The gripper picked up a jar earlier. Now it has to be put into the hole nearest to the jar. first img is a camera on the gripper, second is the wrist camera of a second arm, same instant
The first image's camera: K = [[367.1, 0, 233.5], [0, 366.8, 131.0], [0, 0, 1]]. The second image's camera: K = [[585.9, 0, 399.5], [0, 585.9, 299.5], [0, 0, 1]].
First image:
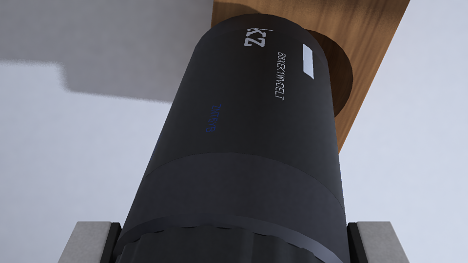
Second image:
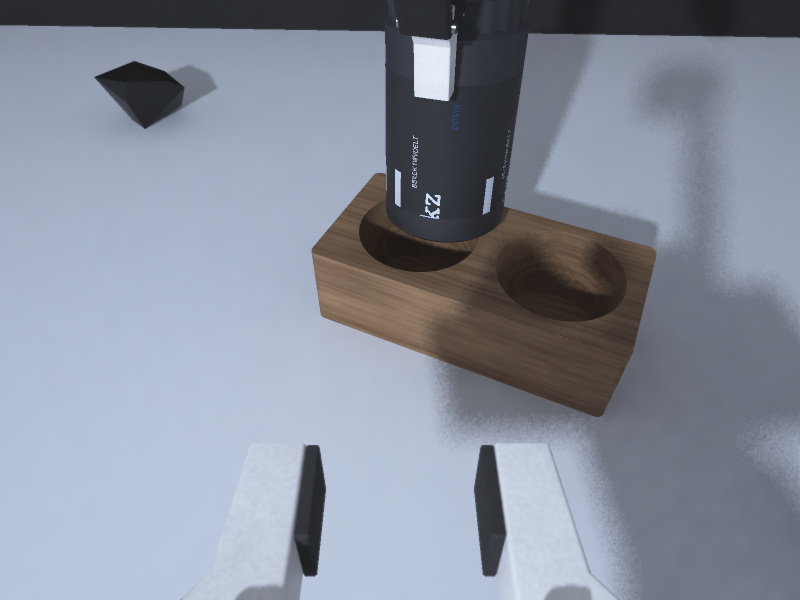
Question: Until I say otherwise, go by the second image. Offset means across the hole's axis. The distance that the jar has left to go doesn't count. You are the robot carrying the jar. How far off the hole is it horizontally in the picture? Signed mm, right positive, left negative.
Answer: +13.1 mm
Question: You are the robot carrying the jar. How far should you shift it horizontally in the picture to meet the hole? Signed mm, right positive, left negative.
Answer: -13.1 mm
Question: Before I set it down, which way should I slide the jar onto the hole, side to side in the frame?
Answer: Left
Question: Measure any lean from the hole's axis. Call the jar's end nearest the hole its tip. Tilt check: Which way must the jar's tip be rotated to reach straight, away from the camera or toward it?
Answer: The tip must be rotated 8° away from the camera.
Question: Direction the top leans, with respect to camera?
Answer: Away from the camera.
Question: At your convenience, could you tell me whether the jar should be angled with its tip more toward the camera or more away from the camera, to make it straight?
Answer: Away
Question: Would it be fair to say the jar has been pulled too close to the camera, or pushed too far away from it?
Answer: pushed
